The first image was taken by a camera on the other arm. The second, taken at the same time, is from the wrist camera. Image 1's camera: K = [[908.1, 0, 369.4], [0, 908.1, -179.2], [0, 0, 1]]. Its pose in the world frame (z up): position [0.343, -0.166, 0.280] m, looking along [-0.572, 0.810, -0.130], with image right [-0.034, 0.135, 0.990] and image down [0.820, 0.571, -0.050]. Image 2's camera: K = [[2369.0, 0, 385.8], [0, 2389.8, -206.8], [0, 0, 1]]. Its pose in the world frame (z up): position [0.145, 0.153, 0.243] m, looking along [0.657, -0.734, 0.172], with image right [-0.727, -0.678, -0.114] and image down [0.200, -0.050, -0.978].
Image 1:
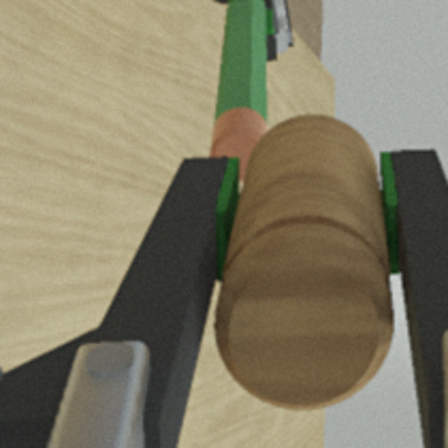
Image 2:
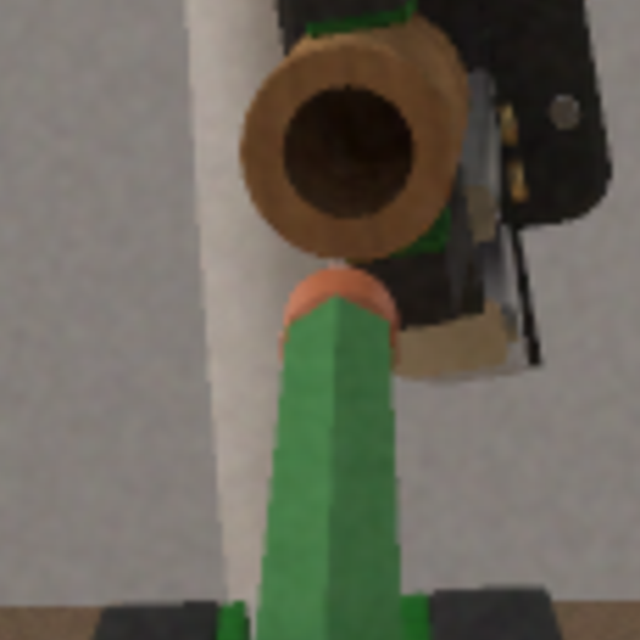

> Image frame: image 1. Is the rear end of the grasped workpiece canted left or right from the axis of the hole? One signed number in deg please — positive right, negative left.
-5
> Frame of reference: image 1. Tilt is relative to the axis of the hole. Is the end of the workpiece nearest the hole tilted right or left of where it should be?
right
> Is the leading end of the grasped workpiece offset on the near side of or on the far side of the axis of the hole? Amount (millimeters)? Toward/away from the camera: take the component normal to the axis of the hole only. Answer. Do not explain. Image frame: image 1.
3.9 mm to the far side
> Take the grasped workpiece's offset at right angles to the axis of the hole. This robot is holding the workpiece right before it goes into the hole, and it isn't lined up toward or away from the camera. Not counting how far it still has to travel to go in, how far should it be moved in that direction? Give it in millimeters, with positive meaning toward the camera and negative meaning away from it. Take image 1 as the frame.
+3.9 mm
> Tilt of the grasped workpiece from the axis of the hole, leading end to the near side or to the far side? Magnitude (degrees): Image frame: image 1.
3° to the far side
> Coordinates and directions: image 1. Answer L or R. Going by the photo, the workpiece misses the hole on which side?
L
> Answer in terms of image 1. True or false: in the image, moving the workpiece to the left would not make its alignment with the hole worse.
False
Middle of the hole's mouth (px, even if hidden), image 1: [312, 178]
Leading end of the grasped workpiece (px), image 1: [239, 157]
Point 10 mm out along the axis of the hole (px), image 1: [313, 152]
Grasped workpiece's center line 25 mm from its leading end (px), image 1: [241, 98]
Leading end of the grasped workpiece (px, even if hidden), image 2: [340, 319]
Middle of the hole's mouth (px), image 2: [348, 152]
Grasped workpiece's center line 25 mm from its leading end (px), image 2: [338, 410]
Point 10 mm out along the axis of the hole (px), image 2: [339, 168]
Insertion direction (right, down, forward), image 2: [0.07, 0.00, 1.00]
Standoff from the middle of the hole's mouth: 13.4 mm
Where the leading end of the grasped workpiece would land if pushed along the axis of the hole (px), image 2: [352, 288]
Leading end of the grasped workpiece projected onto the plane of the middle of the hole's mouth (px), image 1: [230, 192]
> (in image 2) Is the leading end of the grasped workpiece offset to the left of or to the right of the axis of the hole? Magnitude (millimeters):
0.4 mm right
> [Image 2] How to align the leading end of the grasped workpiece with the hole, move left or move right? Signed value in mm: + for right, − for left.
-0.4
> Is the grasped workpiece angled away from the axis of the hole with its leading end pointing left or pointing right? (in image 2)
Left
